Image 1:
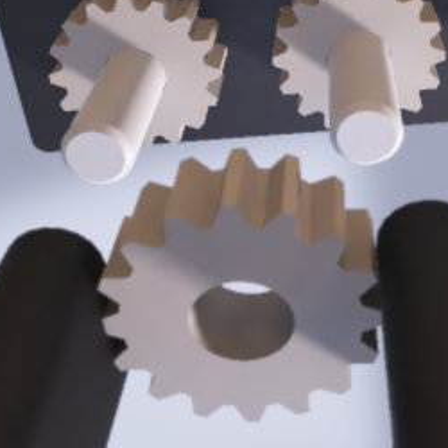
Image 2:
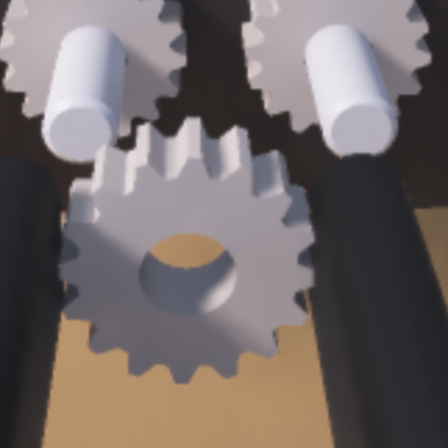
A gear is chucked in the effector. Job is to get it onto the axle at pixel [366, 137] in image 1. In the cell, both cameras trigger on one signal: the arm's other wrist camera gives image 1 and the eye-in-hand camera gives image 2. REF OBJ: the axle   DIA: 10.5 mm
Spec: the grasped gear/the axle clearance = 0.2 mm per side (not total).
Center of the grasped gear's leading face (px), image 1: (249, 257)
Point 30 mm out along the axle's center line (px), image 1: (382, 293)
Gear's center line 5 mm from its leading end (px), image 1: (245, 290)
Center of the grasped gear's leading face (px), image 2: (187, 229)
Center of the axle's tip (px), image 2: (80, 133)
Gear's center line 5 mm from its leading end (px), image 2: (187, 252)
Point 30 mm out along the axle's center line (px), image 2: (59, 263)
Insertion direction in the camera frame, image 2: [-0.04, -0.35, 0.94]
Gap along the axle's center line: 23.2 mm
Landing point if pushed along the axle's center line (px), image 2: (185, 133)
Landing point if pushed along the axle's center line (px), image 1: (264, 143)
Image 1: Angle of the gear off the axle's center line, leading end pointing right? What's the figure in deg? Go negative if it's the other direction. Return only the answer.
0
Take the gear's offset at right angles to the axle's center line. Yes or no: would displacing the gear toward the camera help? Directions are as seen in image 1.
Yes
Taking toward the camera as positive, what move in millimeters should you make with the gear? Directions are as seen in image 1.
1.4 mm
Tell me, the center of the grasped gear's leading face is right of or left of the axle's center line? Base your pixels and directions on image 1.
Left
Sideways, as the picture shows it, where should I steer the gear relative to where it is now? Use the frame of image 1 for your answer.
Further right
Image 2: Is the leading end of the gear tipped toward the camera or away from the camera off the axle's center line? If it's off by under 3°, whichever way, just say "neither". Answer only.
neither
